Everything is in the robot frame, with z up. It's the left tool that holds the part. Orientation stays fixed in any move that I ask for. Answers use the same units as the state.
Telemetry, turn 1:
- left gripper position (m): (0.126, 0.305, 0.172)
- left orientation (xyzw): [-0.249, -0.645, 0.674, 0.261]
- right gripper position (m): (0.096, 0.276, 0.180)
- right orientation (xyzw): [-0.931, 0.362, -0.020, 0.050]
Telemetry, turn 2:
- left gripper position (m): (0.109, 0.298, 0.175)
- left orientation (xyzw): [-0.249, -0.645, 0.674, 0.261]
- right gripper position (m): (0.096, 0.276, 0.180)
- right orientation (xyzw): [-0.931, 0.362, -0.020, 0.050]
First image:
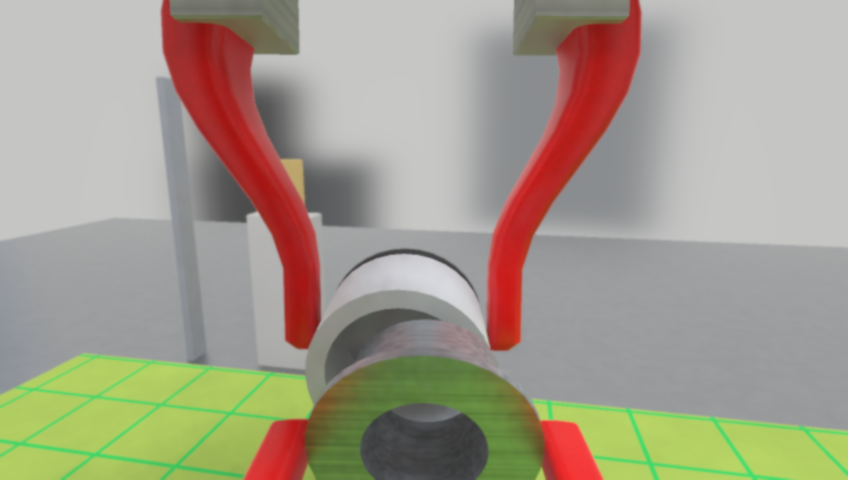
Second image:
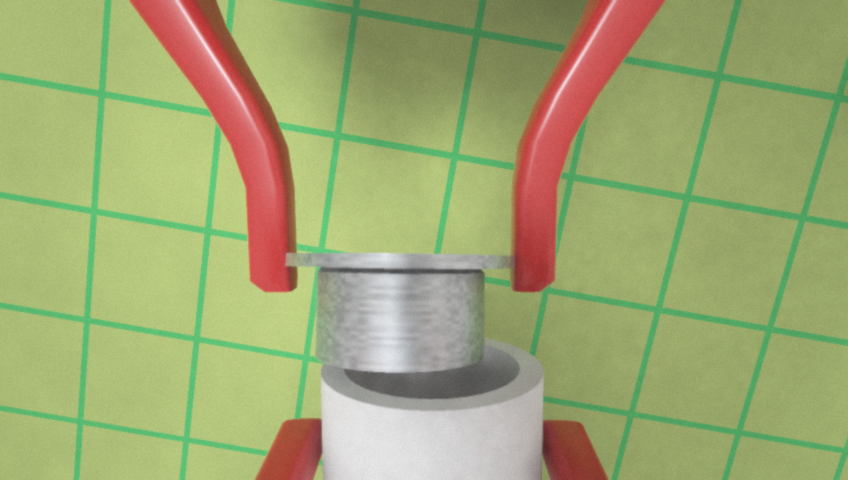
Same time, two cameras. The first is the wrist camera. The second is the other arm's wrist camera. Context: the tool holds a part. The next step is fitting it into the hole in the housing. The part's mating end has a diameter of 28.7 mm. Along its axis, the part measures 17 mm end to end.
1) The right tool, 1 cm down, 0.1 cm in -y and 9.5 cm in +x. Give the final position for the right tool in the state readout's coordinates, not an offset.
(0.191, 0.275, 0.170)
